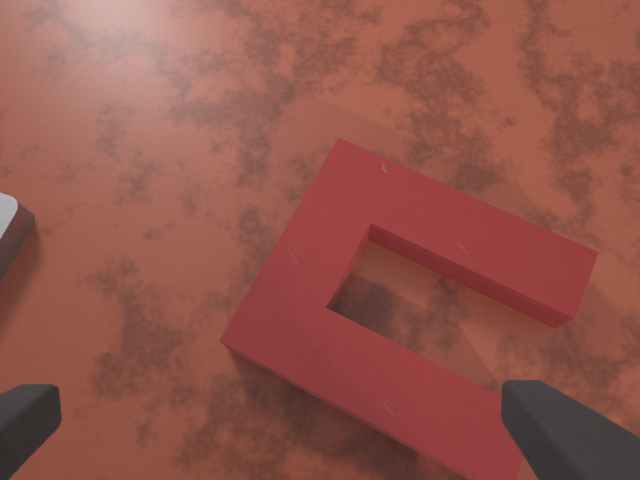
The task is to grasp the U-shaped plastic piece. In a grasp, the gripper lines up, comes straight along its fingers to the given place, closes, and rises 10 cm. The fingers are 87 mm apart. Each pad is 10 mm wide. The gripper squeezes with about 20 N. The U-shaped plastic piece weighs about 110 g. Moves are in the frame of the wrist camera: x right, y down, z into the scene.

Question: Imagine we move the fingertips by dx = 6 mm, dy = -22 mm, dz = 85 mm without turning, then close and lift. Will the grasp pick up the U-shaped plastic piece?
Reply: No

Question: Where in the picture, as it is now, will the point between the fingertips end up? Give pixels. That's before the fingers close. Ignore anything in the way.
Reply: (315, 269)

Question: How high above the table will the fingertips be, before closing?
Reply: 23 mm
